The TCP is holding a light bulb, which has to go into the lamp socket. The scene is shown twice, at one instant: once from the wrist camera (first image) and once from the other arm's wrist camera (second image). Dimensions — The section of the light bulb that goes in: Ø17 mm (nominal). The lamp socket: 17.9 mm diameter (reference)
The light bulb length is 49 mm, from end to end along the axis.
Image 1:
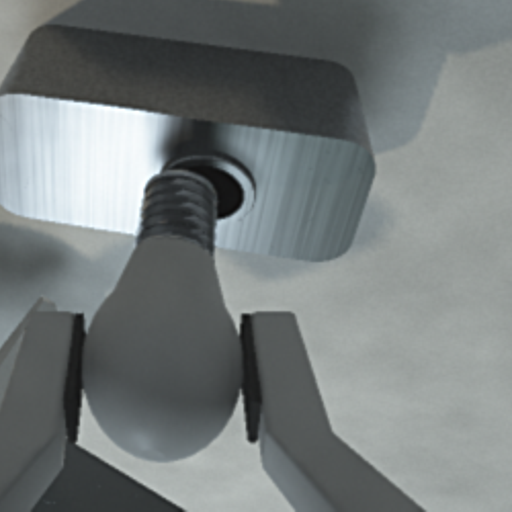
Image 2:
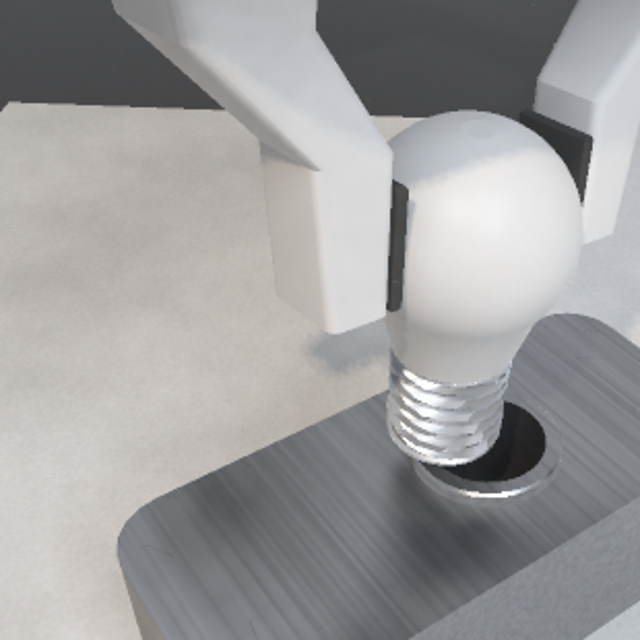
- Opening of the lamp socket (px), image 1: (205, 193)
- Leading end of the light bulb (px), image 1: (180, 192)
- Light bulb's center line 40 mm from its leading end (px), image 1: (159, 390)
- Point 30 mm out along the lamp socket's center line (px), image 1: (195, 318)
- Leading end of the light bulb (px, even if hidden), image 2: (442, 424)
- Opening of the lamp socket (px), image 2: (486, 438)
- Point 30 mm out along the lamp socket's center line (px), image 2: (496, 273)
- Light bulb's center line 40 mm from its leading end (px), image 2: (470, 196)
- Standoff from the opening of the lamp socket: 4 mm
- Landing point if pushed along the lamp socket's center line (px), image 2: (442, 442)
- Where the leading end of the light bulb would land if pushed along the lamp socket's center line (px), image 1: (181, 180)
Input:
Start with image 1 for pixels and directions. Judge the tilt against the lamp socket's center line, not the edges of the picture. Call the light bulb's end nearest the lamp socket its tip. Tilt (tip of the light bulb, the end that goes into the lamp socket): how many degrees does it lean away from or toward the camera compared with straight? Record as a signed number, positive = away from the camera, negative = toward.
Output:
-5°
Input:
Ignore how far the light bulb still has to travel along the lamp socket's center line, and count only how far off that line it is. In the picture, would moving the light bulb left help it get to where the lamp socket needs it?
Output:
No
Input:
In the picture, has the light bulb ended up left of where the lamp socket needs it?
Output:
Yes
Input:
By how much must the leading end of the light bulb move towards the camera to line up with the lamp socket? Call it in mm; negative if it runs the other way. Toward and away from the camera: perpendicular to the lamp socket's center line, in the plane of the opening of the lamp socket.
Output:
-3
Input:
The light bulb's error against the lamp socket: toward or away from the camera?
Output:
Toward
